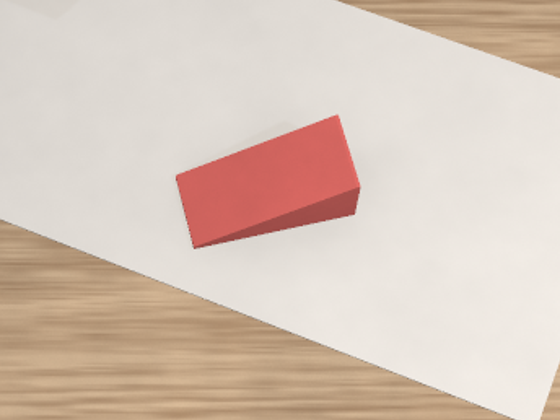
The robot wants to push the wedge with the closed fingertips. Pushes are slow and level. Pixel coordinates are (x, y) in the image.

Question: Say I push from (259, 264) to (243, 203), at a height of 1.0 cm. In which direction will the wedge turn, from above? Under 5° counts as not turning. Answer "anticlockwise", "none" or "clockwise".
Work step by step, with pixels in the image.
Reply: In the image, it goes mostly up.
The center of mass is at (288, 181).
The push's line passes left of the center of mass.
Pushing up, left of the center of mass, turns it clockwise.
Answer: clockwise
